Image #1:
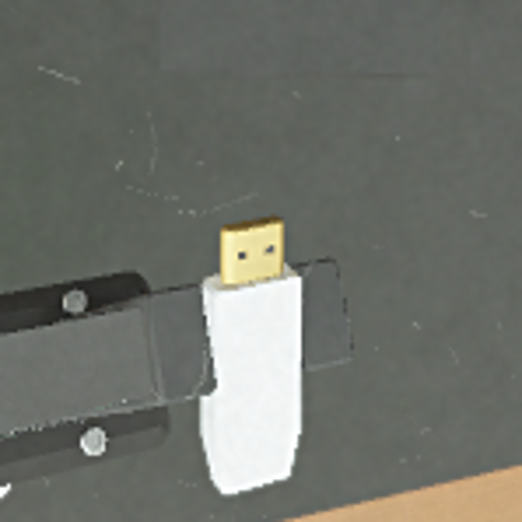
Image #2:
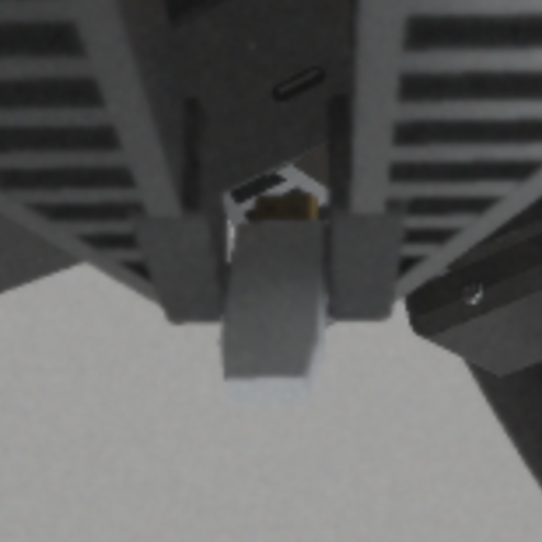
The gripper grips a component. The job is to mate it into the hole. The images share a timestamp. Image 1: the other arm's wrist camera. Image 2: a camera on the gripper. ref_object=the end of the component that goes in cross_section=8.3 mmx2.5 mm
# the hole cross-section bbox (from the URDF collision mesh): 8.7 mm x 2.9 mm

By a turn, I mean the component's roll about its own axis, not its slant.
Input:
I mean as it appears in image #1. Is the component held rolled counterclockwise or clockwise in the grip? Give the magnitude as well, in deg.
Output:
clockwise, 4°
